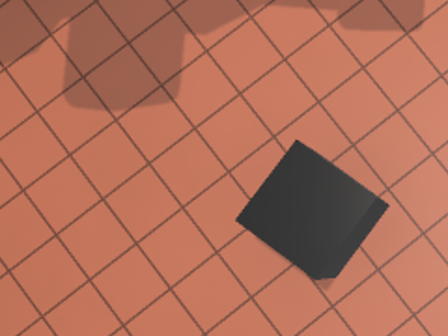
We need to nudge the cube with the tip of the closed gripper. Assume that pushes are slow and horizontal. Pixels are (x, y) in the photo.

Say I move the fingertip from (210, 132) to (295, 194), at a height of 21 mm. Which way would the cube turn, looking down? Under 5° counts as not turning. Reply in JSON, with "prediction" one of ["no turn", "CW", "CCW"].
{"prediction": "no turn"}
